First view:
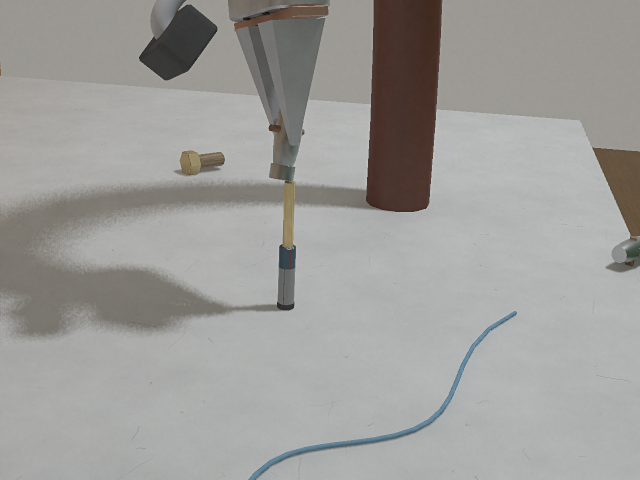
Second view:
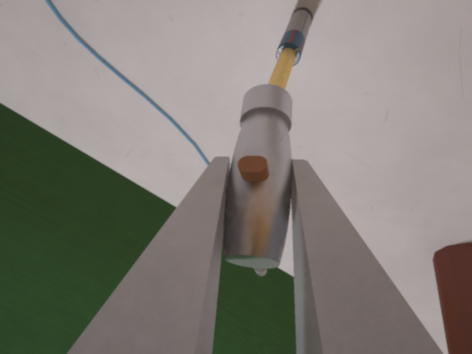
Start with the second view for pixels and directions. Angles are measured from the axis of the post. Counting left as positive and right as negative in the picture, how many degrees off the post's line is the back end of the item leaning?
-11°
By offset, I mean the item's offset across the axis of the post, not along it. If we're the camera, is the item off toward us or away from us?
toward us
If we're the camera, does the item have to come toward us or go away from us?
away from us
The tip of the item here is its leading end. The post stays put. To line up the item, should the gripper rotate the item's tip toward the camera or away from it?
Rotate the tip 9° away from the camera.
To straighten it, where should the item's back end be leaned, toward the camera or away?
It should be leaned toward the camera.
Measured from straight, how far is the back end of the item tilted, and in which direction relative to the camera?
9°, away from the camera
